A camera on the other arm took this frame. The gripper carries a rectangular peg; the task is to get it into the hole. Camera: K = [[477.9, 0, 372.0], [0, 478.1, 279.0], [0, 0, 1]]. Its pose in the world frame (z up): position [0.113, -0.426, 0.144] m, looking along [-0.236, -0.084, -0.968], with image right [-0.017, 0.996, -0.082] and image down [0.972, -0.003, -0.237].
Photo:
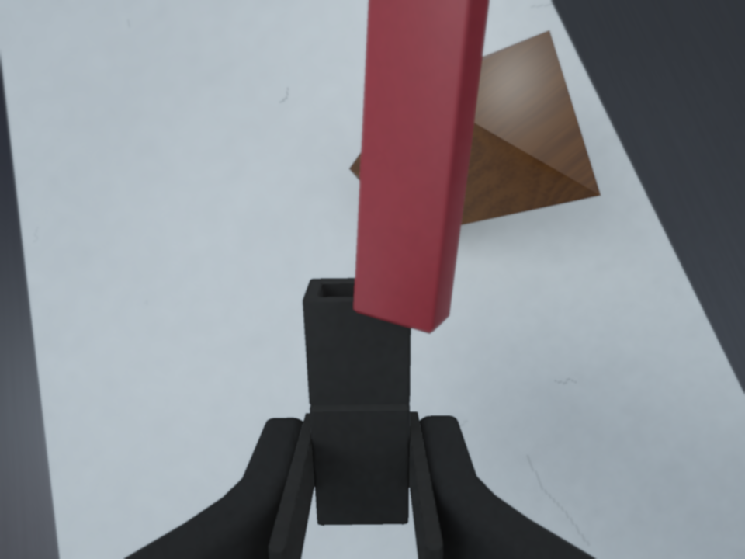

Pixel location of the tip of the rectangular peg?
(401, 316)

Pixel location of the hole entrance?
(357, 288)

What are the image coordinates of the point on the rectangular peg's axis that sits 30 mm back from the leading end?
(422, 70)

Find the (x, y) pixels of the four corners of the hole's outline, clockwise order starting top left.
(322, 282), (394, 281), (396, 295), (318, 296)

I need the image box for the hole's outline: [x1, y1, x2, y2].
[318, 281, 396, 296]

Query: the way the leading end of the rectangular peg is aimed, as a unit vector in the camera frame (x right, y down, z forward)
[-0.06, 0.93, 0.36]

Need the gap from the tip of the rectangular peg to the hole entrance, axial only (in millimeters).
0.6 mm

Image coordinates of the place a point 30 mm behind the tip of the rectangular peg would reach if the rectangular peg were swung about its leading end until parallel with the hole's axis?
(402, 70)

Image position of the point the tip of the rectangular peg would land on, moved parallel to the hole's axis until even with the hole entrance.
(401, 320)

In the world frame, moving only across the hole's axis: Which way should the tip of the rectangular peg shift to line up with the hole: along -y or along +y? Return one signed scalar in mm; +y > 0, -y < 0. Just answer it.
-7.1

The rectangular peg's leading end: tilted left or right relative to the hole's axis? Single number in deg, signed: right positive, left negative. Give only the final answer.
-4

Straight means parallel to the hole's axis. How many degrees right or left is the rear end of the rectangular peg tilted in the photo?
4° right.

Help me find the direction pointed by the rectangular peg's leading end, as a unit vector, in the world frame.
[0.82, -0.09, -0.56]

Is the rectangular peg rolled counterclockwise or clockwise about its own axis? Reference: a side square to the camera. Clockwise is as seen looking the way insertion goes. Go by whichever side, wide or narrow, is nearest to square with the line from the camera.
Clockwise

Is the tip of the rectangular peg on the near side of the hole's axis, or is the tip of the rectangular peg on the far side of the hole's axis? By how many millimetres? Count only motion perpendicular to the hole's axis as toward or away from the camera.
Near side, 12.4 mm

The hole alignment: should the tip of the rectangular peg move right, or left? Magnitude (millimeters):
Left, 6.2 mm

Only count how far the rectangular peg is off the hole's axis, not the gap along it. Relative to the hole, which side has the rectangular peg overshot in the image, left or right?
Right

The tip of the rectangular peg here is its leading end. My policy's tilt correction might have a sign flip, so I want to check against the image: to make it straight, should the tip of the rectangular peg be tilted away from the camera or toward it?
The tip should be tilted toward the camera.

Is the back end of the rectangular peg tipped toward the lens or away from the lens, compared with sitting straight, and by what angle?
Toward the lens, 2°

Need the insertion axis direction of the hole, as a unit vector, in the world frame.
[0.84, -0.02, -0.54]

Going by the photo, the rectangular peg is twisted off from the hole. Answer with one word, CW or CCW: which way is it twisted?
CW

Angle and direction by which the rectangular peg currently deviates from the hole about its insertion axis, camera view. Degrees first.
30° clockwise
